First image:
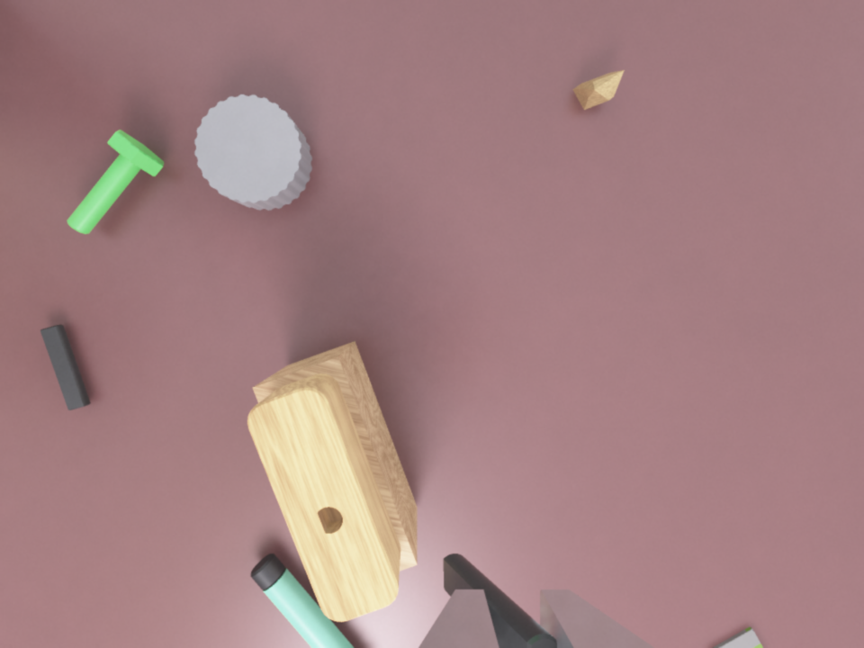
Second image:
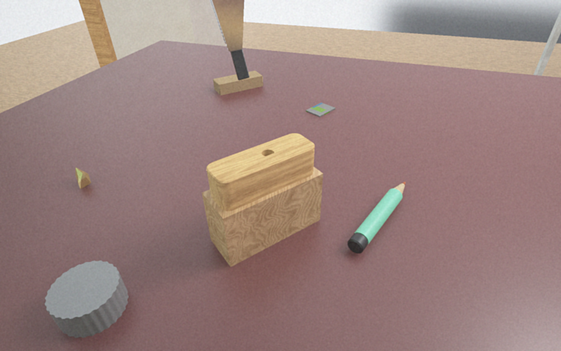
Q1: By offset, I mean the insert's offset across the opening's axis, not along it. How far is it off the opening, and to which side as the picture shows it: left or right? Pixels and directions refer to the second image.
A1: 13.5 mm to the left
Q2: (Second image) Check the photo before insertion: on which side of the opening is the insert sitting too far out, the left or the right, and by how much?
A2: The left, 13.5 mm
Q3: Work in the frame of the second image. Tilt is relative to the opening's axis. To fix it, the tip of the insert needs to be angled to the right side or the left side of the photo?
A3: It needs to be angled to the left side.
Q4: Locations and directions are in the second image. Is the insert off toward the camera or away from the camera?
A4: away from the camera
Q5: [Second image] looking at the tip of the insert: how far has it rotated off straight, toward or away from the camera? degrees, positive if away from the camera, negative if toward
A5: -18°
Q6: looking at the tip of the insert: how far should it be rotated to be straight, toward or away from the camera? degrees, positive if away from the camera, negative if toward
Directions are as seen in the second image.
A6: +18°
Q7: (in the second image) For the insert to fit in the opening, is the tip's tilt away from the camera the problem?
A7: No
